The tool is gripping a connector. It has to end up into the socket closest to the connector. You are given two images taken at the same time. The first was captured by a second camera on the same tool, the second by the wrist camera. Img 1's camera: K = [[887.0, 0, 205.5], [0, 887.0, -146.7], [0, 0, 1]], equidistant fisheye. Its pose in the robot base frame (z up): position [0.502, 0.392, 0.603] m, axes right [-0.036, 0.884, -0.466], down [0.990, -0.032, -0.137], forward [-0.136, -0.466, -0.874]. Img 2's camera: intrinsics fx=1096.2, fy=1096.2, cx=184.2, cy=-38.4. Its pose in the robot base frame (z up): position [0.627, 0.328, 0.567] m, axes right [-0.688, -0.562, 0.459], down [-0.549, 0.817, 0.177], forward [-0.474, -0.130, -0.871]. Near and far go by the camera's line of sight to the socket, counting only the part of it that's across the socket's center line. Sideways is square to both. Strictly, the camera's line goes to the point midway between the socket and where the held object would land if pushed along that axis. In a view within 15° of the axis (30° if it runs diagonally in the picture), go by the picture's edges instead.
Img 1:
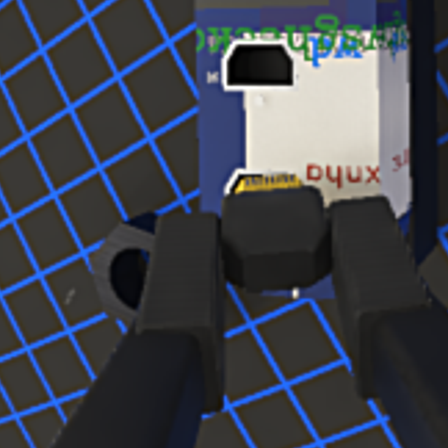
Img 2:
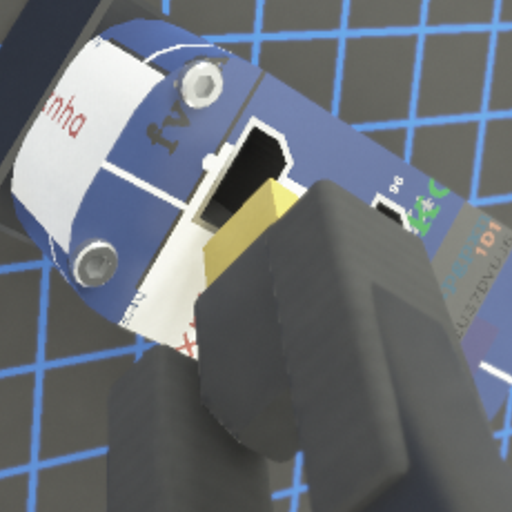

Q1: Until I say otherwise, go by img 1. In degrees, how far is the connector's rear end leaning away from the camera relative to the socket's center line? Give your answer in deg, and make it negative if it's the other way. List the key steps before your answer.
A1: Leading end at x=270, y=193
20 mm back along its center line: x=275, y=243
If it were straight, that would be at x=218, y=219
The difference has a component of 32.5 px nearer to the camera
At about 5.65 px/mm, that's 32.5 / 5.65 = 5.8 mm
Its rear end leans asin(5.8 / 20) = 17° that way, so its leading end points further from the camera
So: -17
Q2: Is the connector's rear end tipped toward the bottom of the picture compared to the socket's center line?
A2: Yes
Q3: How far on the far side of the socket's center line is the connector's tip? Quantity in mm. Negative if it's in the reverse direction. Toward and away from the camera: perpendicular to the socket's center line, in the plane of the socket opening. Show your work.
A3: Img 1: leading end at x=270, y=193, socket at x=262, y=194
Img 2: leading end at x=258, y=225, socket at x=247, y=183
Let g be the gap along the axis, d the offset away from img 1's camera, and s the offset downward in img 1
s ≈ 0.5 mm
In img 1 it looks -1.3 mm out along the axis: 0.46 g + 0.89 d = -1.3
In img 2 it looks 3.9 mm out along the axis: 0.61 g - 0.43 d - 0.67 s = 3.9
Solving: g = 4.3 mm, d = -3.7 mm
So: -3.7
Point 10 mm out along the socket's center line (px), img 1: x=238, y=206
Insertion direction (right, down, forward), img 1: [0.47, 0.14, 0.87]
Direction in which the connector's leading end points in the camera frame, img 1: [0.03, -0.02, 1.00]
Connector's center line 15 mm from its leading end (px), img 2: x=273, y=315
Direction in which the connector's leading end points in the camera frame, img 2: [-0.05, -0.43, 0.90]
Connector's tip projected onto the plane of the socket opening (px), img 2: x=240, y=212
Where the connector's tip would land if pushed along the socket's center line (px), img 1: x=280, y=188
